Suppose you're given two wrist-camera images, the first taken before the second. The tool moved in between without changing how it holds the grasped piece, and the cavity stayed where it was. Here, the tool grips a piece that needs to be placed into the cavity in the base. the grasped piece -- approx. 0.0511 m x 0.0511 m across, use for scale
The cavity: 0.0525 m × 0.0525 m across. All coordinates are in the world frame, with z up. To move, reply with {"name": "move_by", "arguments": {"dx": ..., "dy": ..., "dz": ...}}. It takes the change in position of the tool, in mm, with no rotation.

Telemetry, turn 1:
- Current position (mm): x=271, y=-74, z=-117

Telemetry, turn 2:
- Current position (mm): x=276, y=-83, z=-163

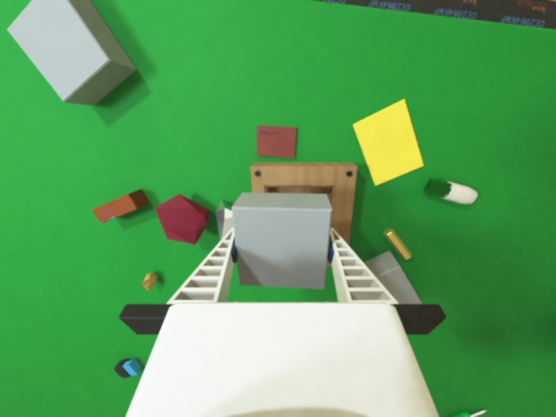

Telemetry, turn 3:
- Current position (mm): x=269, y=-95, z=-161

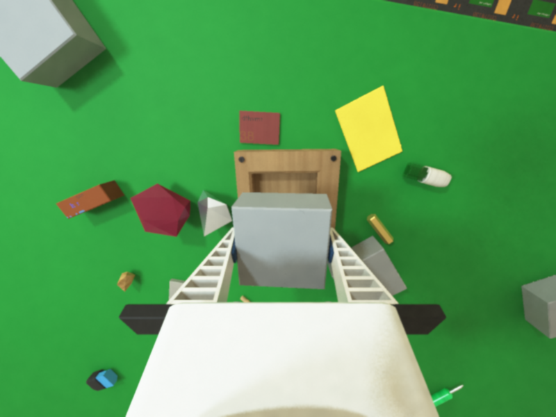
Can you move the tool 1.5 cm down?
{"name": "move_by", "arguments": {"dx": 0, "dy": 0, "dz": -15}}

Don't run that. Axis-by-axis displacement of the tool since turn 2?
x=-7, y=-12, z=2
